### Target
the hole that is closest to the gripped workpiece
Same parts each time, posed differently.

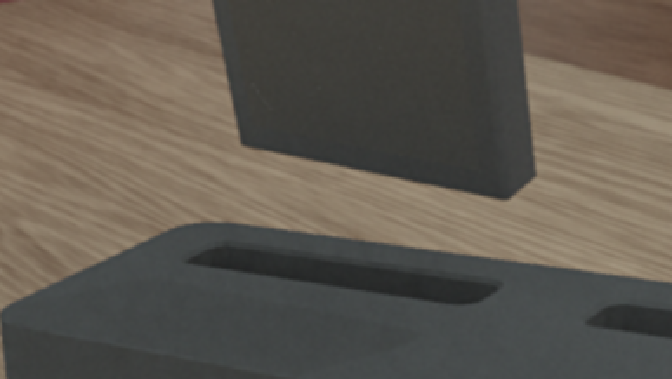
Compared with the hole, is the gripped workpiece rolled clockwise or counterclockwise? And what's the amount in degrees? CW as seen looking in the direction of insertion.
Clockwise, 7°
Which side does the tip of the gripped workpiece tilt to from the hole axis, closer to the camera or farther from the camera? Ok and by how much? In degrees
Farther, 13°
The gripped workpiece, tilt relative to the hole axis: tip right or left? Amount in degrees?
Right, 7°

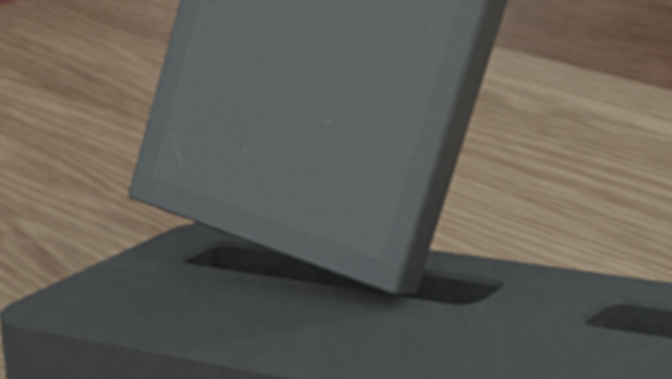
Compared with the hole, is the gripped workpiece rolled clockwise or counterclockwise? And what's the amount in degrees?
Counterclockwise, 3°
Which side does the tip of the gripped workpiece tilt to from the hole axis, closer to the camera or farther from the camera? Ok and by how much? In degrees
Closer, 9°
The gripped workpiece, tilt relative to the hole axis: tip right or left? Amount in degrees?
Left, 19°

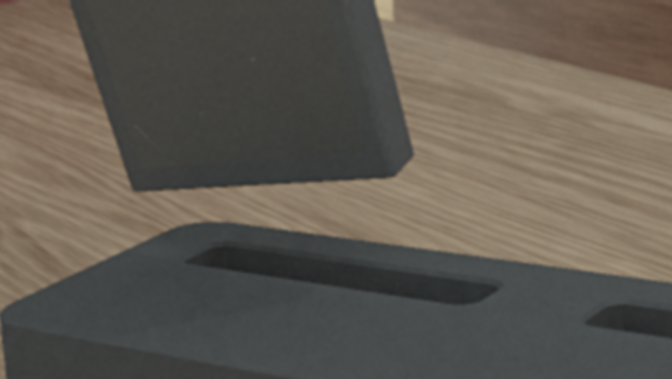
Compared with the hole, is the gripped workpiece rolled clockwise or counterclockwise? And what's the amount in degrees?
Counterclockwise, 3°
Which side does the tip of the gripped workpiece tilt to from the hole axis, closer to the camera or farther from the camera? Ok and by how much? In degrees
Farther, 7°
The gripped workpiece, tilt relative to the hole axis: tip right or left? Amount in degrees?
Right, 13°

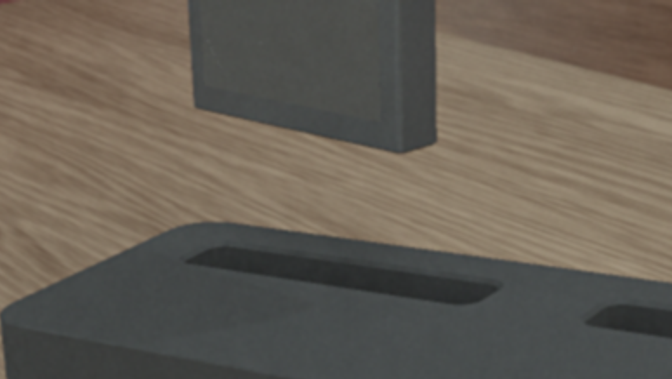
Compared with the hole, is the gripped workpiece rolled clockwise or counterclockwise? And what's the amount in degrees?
Clockwise, 16°
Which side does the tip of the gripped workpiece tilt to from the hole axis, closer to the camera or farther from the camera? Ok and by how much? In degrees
0°
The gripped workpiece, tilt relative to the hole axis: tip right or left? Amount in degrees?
0°
